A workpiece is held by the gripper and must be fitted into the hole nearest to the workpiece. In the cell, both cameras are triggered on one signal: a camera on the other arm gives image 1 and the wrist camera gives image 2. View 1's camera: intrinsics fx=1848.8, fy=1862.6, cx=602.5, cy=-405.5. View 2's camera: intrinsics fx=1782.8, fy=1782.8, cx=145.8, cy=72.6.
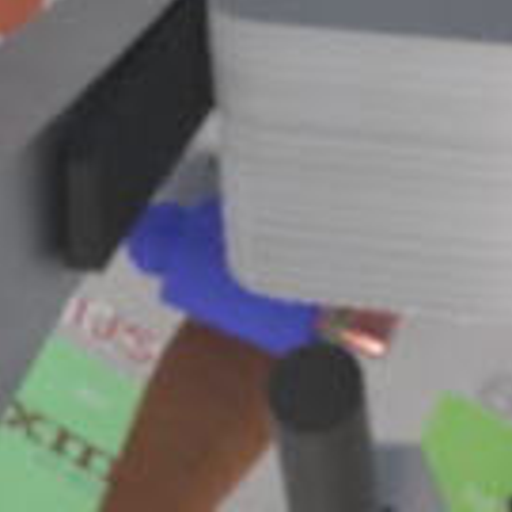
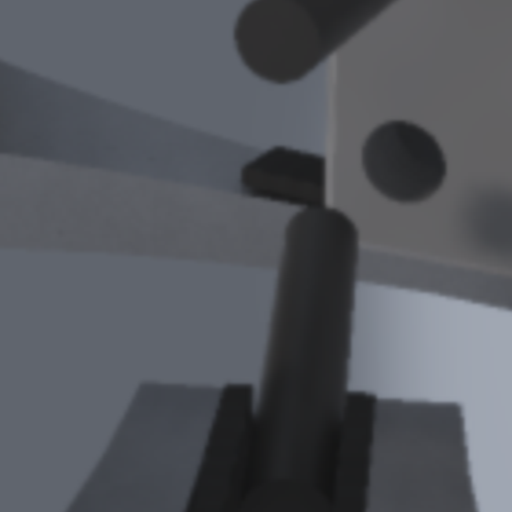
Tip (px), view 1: [315, 386]
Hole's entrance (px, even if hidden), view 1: [390, 237]
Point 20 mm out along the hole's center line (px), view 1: [399, 465]
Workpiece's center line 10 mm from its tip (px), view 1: [326, 457]
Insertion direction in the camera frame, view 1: [0.01, -0.93, -0.36]
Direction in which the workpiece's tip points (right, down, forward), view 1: [0.02, -0.77, -0.63]
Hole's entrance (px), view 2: [403, 162]
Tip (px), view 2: [321, 239]
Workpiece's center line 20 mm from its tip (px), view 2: [306, 361]
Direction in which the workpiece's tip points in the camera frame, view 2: [0.15, -0.38, 0.91]
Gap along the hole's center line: 10 mm
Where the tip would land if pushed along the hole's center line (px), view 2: [358, 200]
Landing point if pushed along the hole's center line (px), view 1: [308, 273]
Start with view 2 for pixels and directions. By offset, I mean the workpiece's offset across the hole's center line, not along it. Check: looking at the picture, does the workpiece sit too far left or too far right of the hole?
Too far left
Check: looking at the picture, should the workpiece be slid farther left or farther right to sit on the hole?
Farther right
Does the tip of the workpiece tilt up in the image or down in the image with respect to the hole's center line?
Up
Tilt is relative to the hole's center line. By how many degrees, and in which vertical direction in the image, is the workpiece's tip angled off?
3° up
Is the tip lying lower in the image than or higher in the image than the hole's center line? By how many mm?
Lower, 5 mm
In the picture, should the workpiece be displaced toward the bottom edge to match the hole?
No
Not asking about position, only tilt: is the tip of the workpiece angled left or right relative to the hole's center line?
Left
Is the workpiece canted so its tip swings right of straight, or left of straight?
Left
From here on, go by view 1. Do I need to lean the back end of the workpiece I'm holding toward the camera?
Yes.
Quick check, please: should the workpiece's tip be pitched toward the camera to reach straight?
No
